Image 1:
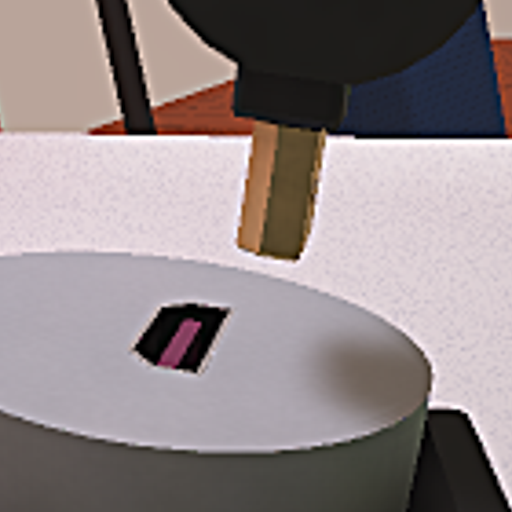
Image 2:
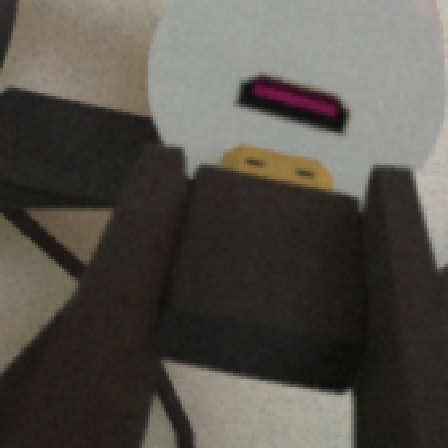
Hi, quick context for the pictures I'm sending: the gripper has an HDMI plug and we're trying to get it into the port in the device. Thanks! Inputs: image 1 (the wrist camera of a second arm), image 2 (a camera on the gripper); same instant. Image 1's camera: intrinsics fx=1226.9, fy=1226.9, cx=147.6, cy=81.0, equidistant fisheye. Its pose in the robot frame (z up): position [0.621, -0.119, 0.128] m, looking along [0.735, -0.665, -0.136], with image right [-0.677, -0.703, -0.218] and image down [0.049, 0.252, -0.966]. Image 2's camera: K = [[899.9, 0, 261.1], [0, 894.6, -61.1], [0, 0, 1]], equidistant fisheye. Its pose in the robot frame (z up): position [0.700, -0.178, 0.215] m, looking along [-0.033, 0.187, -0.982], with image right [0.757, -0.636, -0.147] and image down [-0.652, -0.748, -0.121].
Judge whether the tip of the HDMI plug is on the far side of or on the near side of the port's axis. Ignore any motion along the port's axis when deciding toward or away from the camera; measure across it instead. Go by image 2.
far side
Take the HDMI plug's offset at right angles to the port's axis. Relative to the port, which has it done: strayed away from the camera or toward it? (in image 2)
away
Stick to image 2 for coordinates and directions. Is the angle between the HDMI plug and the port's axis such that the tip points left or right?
left
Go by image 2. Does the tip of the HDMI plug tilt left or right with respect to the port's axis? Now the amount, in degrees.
6° left
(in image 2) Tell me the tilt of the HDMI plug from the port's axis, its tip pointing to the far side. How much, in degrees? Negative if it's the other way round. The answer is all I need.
0
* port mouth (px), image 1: [181, 333]
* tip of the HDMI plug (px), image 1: [274, 243]
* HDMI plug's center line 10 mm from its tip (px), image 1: [295, 104]
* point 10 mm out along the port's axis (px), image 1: [198, 202]
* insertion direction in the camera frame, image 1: [-0.11, 0.98, 0.14]
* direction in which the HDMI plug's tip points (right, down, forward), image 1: [-0.14, 0.99, 0.04]
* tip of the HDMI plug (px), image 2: [277, 167]
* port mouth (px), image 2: [294, 102]
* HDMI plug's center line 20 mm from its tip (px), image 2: [268, 256]
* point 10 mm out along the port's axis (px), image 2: [283, 133]
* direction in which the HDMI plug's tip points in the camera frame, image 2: [0.06, -0.24, 0.97]
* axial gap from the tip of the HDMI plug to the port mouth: 7.9 mm
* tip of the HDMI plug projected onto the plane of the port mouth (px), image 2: [286, 141]
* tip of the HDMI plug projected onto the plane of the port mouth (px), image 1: [259, 345]
